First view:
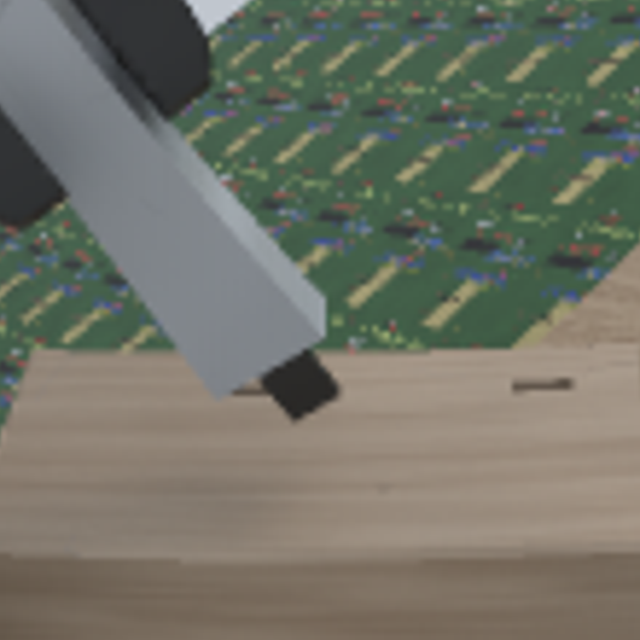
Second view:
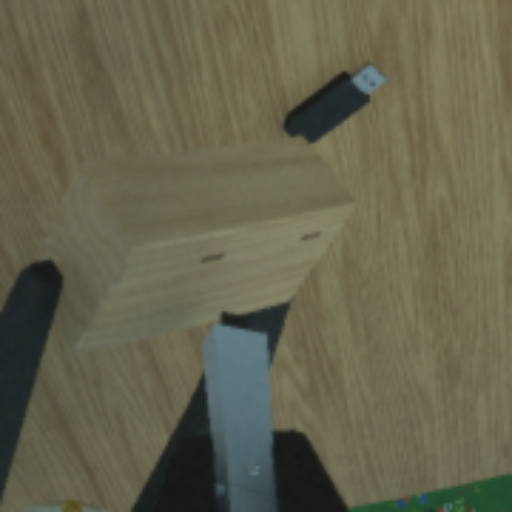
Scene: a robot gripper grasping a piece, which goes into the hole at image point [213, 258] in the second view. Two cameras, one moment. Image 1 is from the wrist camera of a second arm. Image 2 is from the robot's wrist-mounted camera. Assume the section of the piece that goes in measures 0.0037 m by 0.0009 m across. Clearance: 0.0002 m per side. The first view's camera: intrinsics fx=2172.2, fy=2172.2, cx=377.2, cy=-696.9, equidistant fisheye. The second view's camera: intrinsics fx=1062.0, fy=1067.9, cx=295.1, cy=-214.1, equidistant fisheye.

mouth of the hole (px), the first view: [251, 391]
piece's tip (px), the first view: [318, 405]
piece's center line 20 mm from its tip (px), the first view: [129, 173]
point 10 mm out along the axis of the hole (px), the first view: [241, 267]
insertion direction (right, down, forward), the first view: [0.04, 1.00, 0.06]
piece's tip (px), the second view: [232, 315]
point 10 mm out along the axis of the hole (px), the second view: [250, 310]
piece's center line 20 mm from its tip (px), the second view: [240, 420]
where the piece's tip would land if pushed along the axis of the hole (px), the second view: [215, 291]
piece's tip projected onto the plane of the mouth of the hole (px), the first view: [322, 466]
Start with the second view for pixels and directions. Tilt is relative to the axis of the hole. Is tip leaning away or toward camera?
away
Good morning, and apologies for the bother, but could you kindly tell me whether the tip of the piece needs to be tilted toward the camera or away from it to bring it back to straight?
Toward
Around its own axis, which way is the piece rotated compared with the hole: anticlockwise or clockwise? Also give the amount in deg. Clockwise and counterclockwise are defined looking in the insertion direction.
Can't tell exactly from this view: probably between 20.0° clockwise and 15.0° anticlockwise. I'd look again from closer, or from another side.
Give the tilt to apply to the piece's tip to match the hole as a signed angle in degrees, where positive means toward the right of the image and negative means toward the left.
-21.9°
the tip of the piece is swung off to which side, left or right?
right
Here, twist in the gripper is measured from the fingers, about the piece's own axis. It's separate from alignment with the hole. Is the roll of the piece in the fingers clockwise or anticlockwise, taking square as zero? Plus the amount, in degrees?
Unclear from this view: probably between 46.0° clockwise and 11.0° clockwise. A closer look or another angle would help.
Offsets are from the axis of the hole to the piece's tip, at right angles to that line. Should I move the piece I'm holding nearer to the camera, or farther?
I should move it nearer.
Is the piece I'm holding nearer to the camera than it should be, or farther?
It's farther than it should be.
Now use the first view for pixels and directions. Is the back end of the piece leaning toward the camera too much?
No
